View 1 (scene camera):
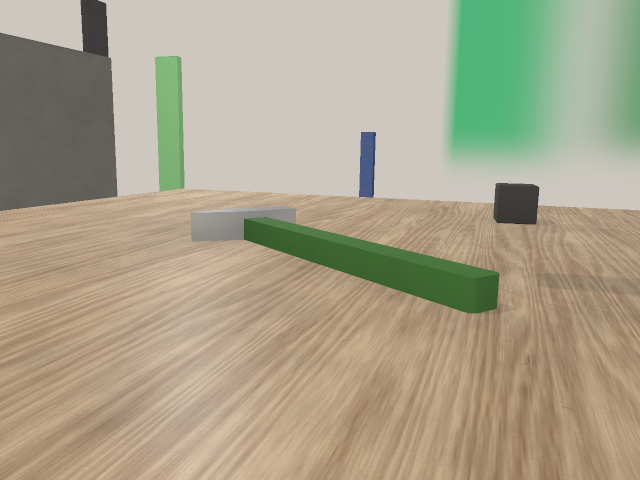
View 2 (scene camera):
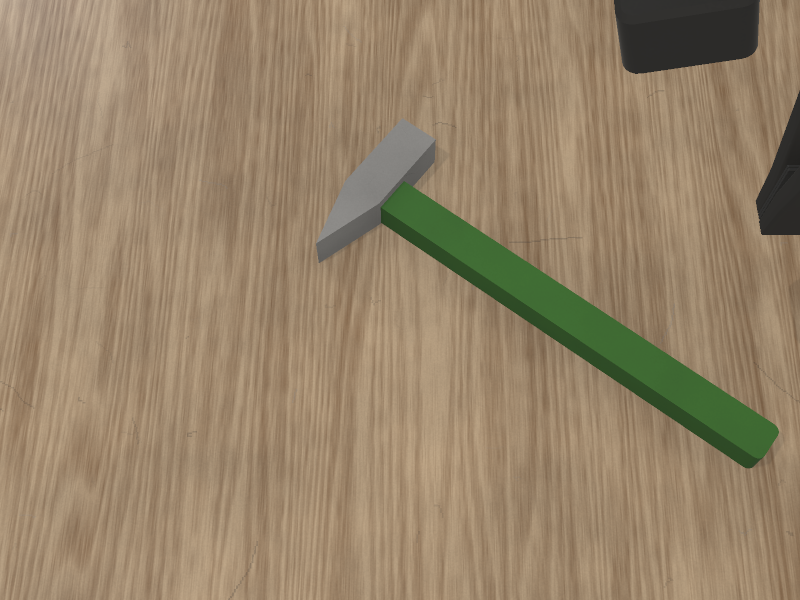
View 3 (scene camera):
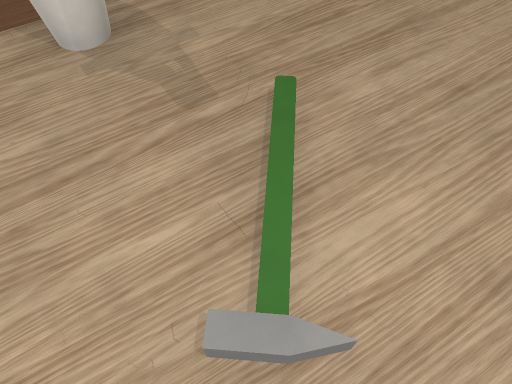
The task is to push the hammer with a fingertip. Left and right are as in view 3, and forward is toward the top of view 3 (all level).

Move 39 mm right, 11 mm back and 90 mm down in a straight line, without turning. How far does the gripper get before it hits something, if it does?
All the way
